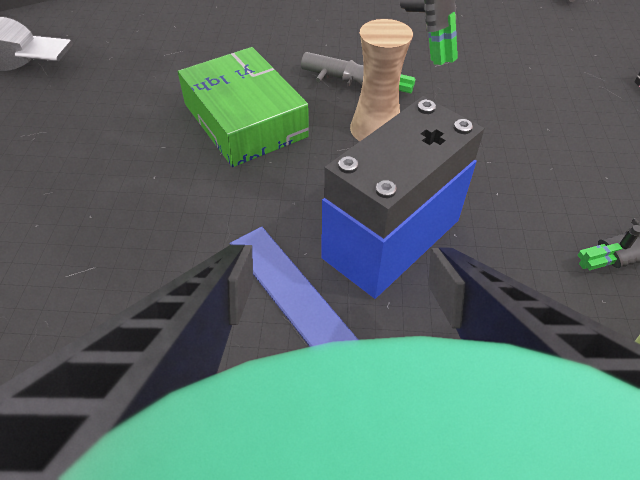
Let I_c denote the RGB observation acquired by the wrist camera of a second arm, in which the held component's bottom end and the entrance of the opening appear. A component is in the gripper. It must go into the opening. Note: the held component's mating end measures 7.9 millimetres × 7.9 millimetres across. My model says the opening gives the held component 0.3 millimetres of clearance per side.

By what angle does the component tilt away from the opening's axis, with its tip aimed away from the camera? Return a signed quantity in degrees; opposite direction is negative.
-10

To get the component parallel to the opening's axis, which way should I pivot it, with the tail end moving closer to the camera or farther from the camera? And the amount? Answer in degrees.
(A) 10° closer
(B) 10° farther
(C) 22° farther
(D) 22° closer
A

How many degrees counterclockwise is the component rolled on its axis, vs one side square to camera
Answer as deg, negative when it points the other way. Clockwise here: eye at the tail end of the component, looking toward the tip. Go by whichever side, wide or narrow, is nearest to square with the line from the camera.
-32

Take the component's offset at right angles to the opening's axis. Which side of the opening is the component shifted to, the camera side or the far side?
The far side, 4.9 mm.

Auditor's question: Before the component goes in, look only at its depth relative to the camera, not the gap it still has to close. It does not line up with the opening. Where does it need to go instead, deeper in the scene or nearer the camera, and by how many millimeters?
Nearer the camera, 4.9 mm

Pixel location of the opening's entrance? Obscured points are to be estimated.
[432, 137]

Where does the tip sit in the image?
[444, 59]

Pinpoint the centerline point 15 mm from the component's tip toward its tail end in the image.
[440, 10]

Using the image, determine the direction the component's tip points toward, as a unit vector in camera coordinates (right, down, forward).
[0.21, 0.78, 0.60]

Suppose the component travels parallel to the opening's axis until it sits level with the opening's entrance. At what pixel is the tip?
[430, 127]
